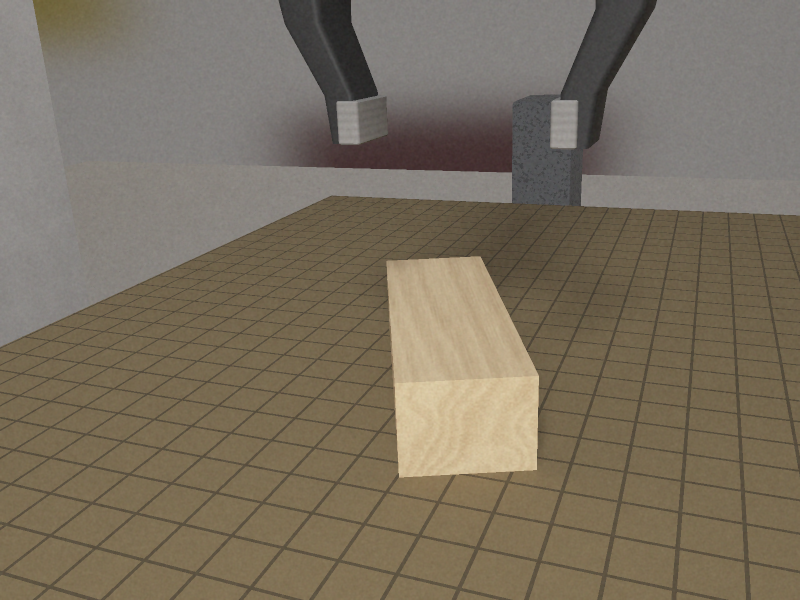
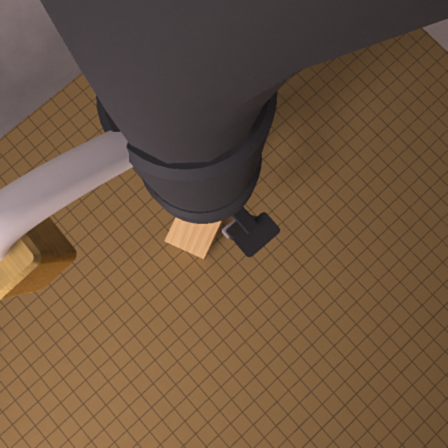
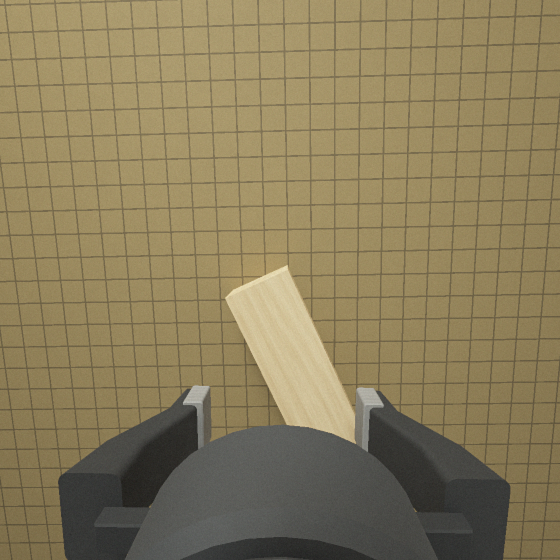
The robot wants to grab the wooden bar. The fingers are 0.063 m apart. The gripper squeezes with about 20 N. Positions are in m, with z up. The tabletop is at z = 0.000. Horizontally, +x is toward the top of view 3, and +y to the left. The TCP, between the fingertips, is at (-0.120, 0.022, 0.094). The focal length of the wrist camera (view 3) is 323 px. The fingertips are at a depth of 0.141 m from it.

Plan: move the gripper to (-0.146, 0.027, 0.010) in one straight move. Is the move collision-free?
No.
